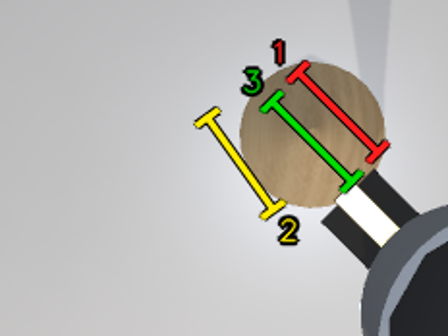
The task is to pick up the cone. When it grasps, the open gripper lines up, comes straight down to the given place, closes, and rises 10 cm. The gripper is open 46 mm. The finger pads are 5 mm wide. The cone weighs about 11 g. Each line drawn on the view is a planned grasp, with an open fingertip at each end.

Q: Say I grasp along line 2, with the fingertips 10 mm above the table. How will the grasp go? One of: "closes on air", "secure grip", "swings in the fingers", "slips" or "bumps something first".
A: closes on air
